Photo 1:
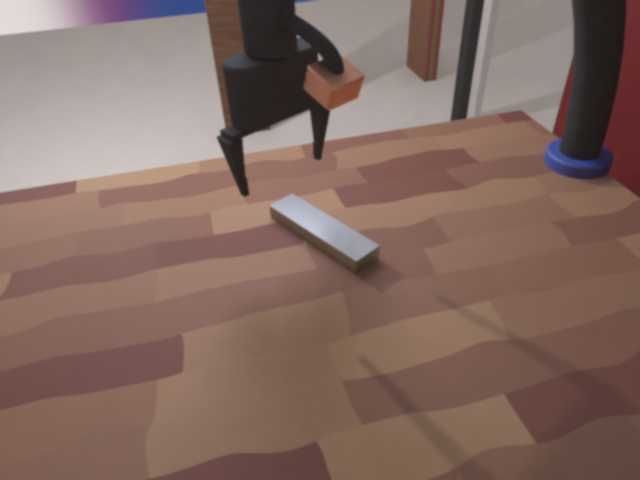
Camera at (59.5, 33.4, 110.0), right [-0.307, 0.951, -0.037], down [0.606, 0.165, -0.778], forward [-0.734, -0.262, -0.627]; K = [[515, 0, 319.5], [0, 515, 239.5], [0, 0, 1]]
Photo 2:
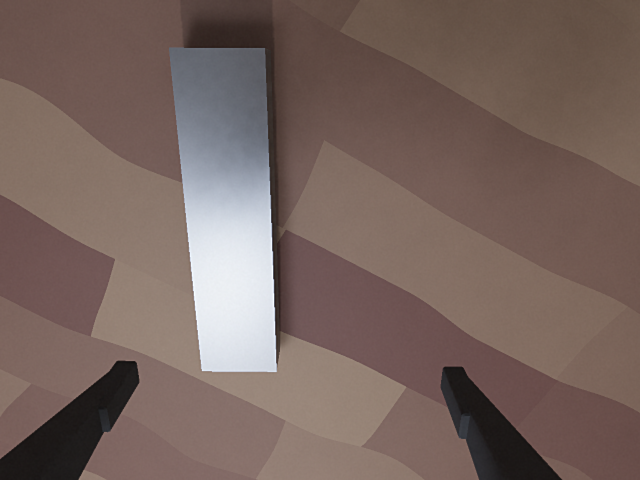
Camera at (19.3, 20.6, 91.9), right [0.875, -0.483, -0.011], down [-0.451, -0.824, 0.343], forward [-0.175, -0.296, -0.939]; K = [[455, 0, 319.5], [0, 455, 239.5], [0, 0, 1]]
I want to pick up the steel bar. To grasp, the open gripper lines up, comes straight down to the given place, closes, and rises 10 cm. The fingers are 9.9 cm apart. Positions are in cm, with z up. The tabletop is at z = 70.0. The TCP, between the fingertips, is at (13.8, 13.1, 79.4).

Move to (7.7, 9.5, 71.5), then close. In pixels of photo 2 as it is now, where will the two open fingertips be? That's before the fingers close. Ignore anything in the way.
(144, 376) and (328, 379)

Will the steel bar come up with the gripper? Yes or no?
No

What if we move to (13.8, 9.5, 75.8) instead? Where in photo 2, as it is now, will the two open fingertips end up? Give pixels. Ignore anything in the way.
(221, 380) and (454, 384)
